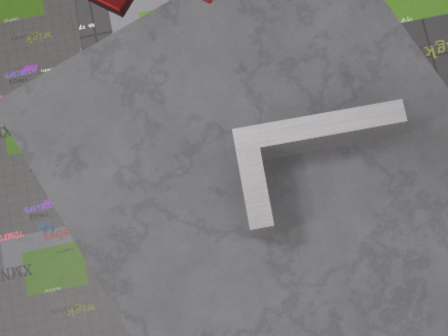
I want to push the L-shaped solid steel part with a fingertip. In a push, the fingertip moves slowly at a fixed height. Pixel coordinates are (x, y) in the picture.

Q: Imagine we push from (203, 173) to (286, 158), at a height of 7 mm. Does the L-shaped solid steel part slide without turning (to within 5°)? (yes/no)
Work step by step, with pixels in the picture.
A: In the picture, it goes mostly right.
The center of mass is at (299, 151).
The push's line passes through the center of mass.
Pushing right, through the center of mass, slides it with almost no turn.
Answer: yes
